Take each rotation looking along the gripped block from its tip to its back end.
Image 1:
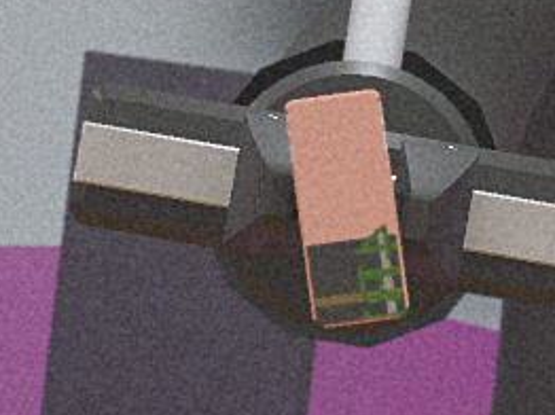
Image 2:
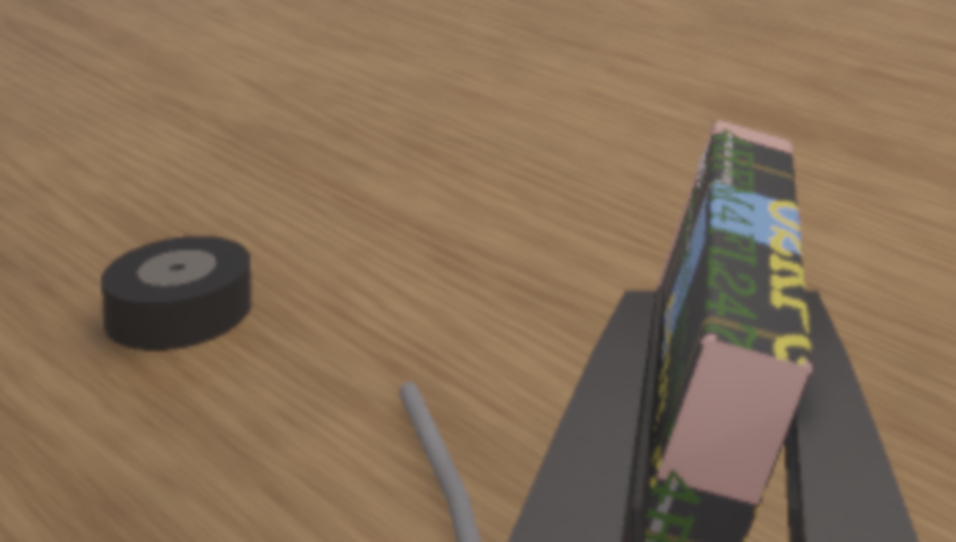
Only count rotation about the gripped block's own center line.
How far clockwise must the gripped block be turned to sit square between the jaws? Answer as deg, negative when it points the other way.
17.8
